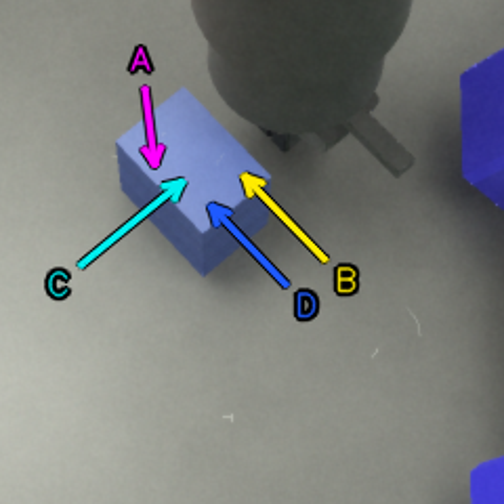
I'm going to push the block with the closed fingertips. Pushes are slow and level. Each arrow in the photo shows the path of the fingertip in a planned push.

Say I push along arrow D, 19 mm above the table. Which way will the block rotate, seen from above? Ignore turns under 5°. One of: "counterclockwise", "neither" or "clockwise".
neither
